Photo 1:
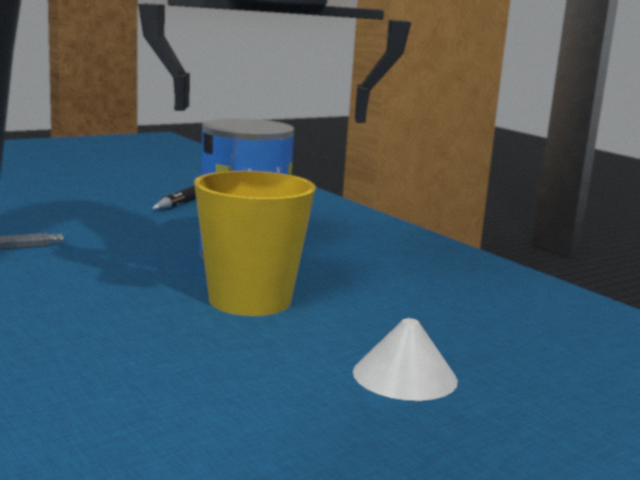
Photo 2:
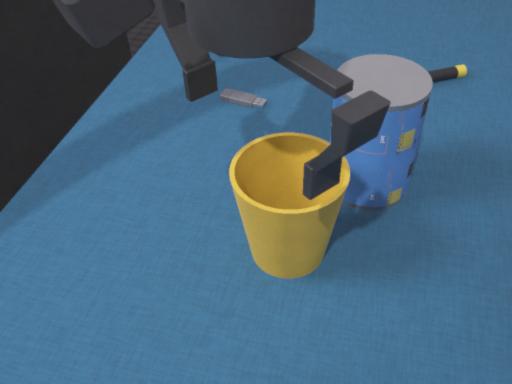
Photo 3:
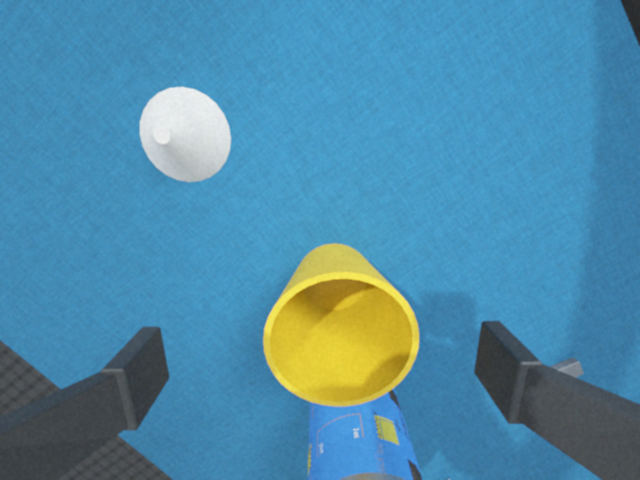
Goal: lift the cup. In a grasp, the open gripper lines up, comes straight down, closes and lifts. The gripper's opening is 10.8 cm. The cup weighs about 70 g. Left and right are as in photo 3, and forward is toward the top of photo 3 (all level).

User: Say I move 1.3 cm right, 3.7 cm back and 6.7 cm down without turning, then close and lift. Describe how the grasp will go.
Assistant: It's held firmly, and lifts cleanly.

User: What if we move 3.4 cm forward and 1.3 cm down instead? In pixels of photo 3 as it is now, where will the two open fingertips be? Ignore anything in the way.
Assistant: (169, 247) and (472, 242)

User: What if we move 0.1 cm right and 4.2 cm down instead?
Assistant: (208, 297) and (436, 293)

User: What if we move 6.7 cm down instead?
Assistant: (221, 276) and (418, 272)

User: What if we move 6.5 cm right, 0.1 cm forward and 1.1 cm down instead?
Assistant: (349, 331) and (633, 327)
